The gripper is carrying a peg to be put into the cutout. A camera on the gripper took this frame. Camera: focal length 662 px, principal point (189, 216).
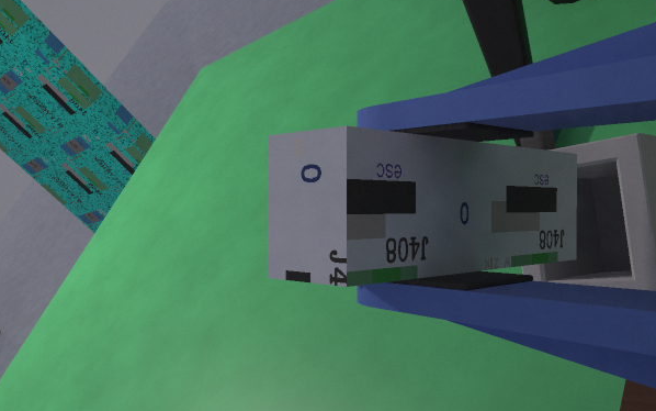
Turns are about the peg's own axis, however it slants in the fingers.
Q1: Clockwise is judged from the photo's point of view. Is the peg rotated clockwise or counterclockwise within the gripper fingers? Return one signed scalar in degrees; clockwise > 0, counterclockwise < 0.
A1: 0
